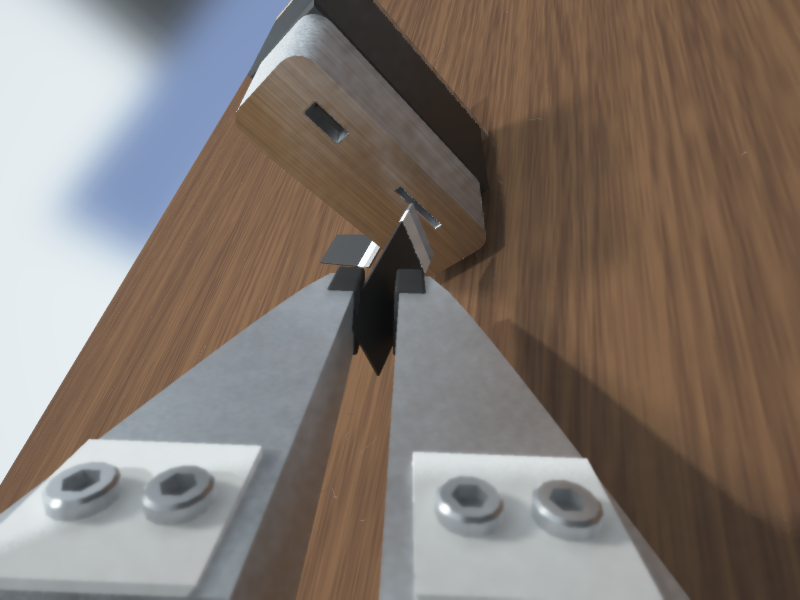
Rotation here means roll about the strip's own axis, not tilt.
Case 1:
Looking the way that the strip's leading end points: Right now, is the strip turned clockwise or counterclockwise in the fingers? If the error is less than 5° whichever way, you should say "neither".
counterclockwise
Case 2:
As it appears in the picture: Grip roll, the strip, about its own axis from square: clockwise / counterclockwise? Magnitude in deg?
counterclockwise, 24°
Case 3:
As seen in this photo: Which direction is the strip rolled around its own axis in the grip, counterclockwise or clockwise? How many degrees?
counterclockwise, 24°
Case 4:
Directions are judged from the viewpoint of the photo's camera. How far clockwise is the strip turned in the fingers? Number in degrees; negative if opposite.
-24
